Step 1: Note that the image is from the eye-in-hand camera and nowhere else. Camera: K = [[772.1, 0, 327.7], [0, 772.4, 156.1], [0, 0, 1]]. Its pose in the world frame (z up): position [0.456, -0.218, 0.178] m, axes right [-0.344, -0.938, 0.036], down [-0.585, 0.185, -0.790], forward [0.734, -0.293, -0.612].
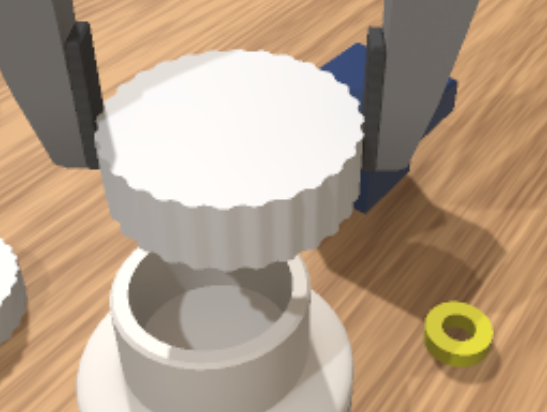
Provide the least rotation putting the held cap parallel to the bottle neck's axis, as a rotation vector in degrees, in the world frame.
[1, 1, 0]
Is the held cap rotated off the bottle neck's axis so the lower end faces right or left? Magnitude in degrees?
0.4° right
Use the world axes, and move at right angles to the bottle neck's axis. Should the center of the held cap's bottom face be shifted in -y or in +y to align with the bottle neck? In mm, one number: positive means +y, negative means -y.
+6
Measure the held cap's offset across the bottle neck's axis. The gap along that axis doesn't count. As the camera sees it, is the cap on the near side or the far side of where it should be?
the far side
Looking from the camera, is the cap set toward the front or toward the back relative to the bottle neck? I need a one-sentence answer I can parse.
It is set toward the back.
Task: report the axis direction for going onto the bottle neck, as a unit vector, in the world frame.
[0.00, 0.00, -1.00]
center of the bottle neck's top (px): (211, 284)
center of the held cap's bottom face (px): (234, 178)
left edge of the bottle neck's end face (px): (113, 293)
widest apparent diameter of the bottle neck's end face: 194 px
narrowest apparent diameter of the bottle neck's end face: 142 px
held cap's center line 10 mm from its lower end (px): (232, 133)
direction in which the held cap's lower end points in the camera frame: [-0.03, 0.78, 0.63]
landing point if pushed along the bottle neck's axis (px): (239, 278)
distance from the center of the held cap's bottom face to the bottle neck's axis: 6 mm
